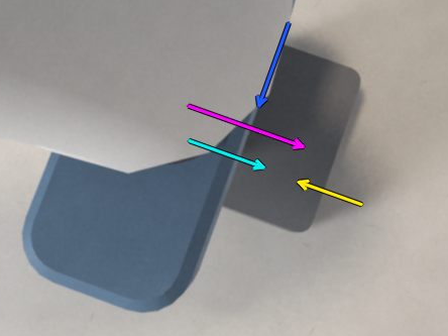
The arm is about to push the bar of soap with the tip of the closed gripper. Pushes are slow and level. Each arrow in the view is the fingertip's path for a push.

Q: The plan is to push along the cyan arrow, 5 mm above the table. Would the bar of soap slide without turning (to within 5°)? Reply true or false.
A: false
